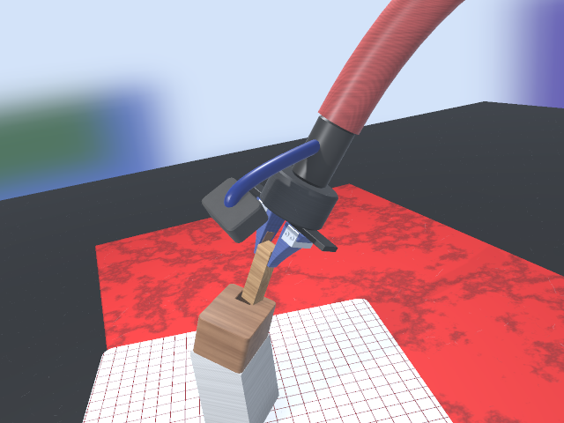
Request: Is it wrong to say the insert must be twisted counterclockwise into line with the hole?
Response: No
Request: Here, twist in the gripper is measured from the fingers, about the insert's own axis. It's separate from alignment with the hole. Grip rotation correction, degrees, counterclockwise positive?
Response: -12°
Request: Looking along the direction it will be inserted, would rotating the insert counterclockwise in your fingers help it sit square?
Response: No
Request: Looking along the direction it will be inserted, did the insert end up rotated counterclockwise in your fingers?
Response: Yes
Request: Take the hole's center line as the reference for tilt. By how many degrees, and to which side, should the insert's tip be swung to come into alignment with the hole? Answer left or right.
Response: 5 degrees, right
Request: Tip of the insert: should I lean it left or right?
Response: Right.
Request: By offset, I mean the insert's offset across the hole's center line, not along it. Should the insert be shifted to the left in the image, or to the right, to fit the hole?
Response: It should be shifted to the left.
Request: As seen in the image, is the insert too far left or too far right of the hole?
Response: Too far right
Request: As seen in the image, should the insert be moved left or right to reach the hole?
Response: Left
